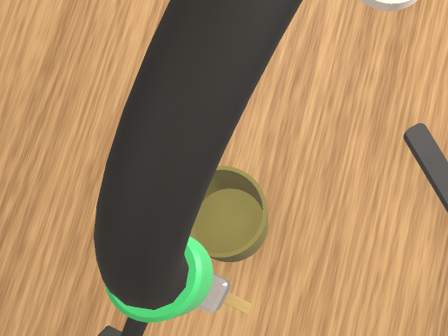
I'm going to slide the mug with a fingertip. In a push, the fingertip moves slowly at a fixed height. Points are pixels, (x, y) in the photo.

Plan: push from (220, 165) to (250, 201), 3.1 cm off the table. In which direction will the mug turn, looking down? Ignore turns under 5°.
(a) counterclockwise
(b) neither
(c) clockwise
c
